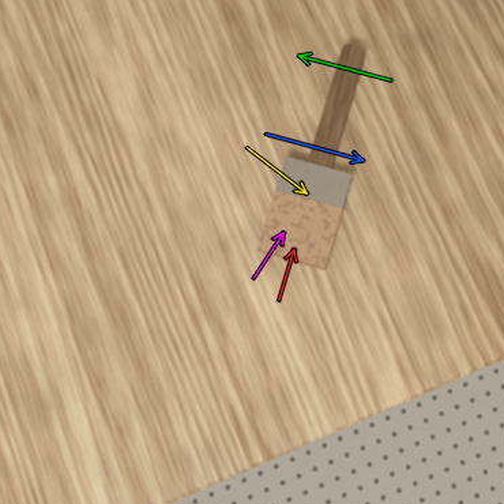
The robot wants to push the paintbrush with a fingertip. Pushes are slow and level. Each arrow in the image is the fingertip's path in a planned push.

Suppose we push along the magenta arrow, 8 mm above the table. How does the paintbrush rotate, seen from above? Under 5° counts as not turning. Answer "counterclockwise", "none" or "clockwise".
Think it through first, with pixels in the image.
The push goes from [253, 278] to [283, 232].
In the image, it goes mostly up.
The center of mass is at [317, 173].
The push's line passes through the center of mass.
Pushing up, through the center of mass, slides it with almost no turn.
Answer: none
